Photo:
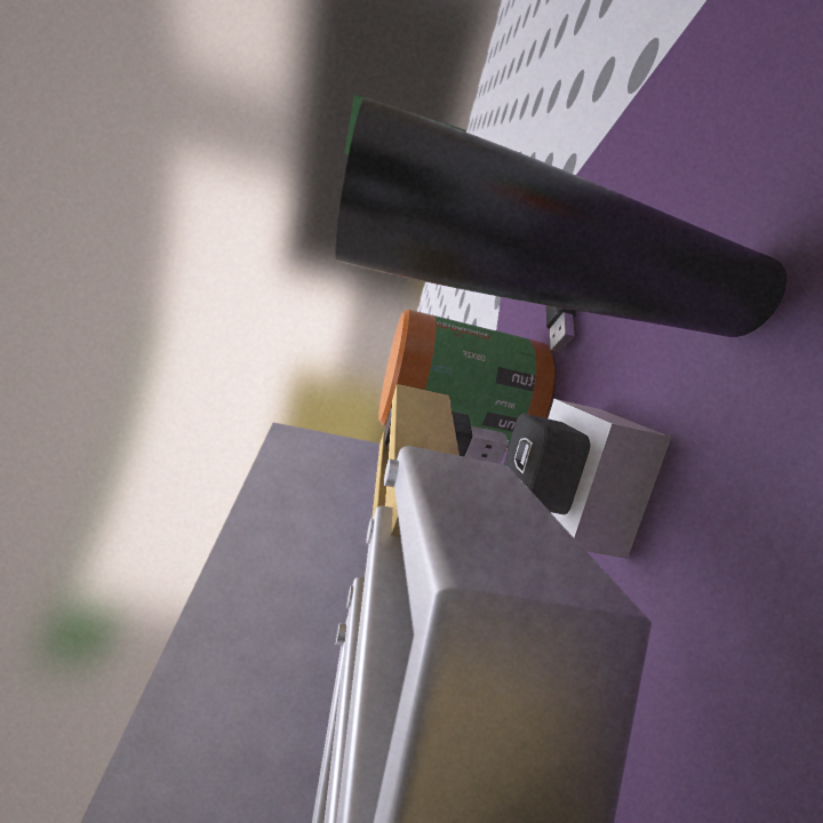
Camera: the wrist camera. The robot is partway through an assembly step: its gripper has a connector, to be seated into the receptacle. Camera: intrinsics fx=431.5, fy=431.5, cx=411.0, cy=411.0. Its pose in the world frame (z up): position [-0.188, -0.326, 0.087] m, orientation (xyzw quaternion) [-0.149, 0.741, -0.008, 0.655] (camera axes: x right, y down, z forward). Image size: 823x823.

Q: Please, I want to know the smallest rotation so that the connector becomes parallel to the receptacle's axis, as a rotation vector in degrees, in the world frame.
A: [0, 0, 0]
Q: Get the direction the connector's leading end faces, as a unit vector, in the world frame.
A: [0.00, 0.00, -1.00]
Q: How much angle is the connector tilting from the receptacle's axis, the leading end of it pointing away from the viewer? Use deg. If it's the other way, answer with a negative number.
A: 0
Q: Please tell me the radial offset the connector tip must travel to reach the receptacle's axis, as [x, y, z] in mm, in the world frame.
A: [1.0, 1.0, 0.0]
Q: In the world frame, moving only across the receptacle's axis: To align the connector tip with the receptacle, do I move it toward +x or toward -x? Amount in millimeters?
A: +x, 1.0 mm
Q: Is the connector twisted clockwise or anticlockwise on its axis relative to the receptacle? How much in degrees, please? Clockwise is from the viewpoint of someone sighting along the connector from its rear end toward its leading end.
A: Clockwise, 23°
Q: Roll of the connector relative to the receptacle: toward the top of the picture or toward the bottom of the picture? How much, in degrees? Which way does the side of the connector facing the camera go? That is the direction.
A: Down, 23°
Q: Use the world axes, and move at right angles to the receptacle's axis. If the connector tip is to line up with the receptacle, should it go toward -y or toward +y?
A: +y
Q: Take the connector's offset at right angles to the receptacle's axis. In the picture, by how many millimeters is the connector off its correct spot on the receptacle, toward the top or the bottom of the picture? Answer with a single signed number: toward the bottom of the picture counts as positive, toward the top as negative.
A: -0.8 mm
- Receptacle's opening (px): [522, 453]
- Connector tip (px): [502, 447]
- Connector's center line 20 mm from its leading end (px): [439, 433]
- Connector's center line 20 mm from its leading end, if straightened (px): [439, 433]
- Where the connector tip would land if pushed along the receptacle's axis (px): [524, 451]
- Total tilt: 0°
